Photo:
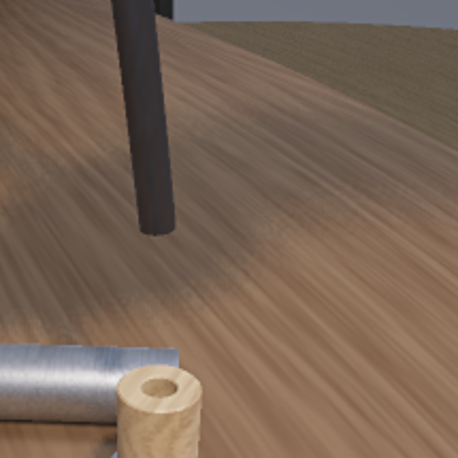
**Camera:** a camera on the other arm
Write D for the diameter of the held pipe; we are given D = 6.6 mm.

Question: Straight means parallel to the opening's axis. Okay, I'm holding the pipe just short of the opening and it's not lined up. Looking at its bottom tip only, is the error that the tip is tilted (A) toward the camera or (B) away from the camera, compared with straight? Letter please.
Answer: B
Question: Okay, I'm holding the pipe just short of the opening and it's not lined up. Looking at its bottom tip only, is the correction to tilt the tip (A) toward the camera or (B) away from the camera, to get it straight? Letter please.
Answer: A
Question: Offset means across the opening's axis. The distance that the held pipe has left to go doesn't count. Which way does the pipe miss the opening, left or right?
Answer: left
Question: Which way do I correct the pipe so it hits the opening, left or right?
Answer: right
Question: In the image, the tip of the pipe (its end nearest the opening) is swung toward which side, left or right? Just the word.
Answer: right
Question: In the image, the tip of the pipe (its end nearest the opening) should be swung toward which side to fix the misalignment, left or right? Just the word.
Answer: left
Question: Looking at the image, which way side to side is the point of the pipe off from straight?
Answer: Right
